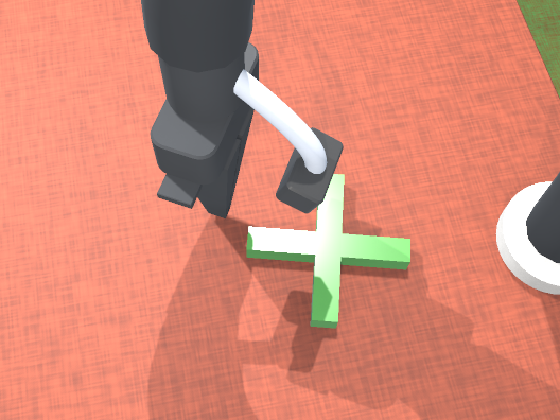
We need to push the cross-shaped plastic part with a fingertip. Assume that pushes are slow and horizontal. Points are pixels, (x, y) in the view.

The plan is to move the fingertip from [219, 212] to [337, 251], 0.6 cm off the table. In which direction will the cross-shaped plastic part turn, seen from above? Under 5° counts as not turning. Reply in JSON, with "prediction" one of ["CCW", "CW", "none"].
{"prediction": "none"}
